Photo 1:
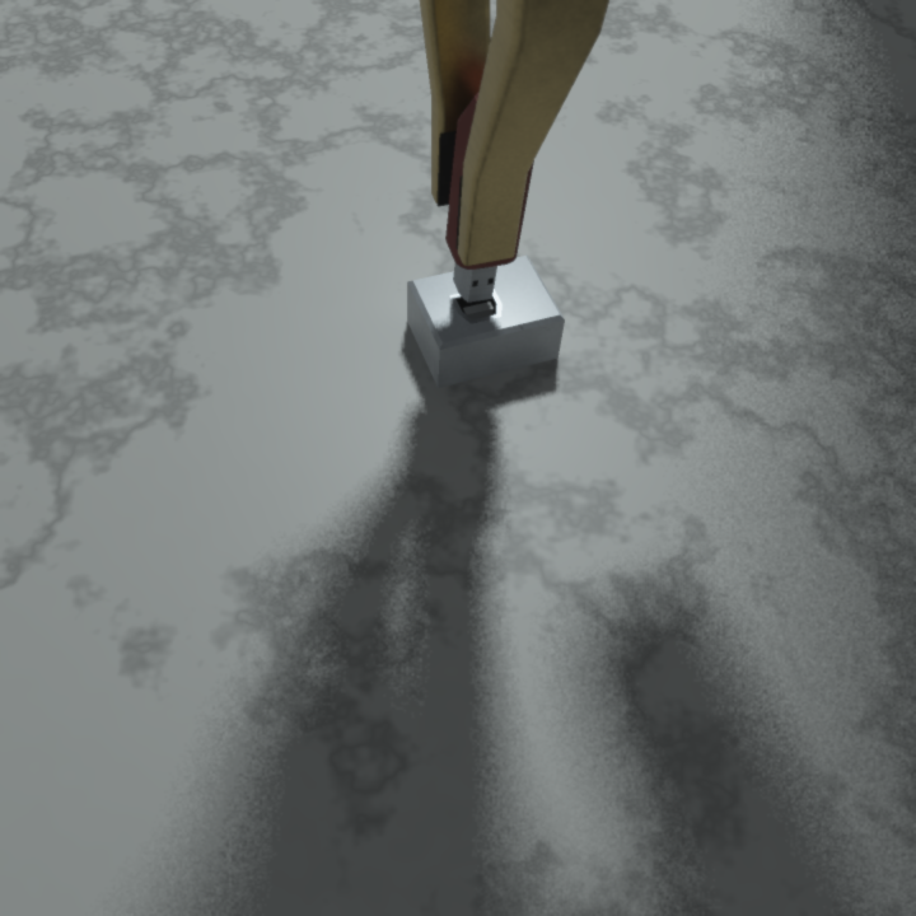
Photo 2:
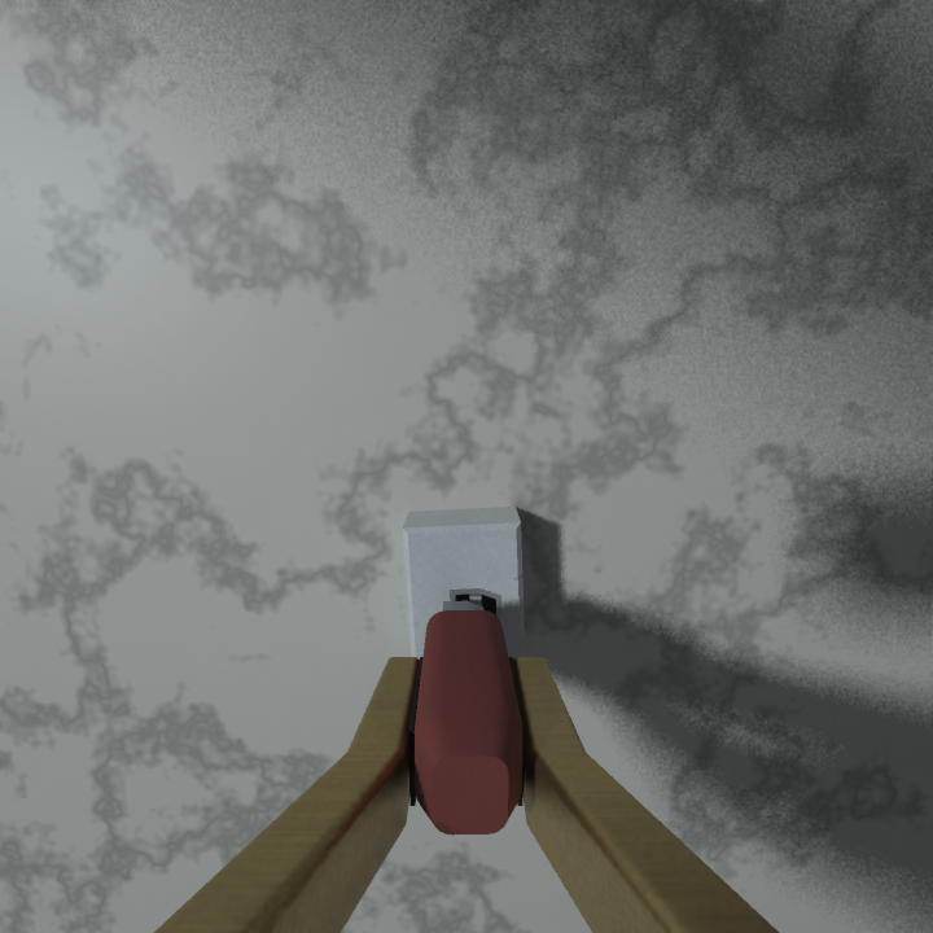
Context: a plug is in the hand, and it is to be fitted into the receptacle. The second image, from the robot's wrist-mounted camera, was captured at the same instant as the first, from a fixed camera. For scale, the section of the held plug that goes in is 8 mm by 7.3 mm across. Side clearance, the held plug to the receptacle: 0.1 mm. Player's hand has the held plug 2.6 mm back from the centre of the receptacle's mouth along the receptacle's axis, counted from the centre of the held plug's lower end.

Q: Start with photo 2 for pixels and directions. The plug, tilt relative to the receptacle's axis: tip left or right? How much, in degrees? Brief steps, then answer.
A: Tip at (463, 621)
30 mm back along its center line: (466, 707)
If it were straight, that would be at (462, 716)
The difference has a component of 4.6 px right
At about 7.48 px/mm, that's 4.6 / 7.48 = 0.6 mm
Its tail end leans asin(0.6 / 30) = 1° that way, so its tip points left
Answer: 1° left
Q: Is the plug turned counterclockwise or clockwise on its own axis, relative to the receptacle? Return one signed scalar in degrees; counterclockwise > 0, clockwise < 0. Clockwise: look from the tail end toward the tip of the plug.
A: -3
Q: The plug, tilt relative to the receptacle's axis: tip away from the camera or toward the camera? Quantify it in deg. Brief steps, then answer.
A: If it were straight, the plug would be seen about 24° from end-on
It's seen about 22° from end-on
Its tail end leans 24 - 22 = 2° toward the camera, so its tip points away from the camera
Answer: 2° away
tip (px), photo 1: (474, 289)
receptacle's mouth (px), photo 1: (478, 305)
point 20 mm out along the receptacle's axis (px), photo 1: (484, 236)
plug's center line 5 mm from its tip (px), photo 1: (477, 273)
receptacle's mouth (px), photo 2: (476, 614)
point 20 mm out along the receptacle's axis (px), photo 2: (478, 667)
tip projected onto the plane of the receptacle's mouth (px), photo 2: (463, 615)
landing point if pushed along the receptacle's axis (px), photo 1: (474, 298)
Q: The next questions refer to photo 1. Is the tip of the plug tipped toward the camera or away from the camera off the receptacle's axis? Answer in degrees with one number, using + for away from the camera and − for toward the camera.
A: 0
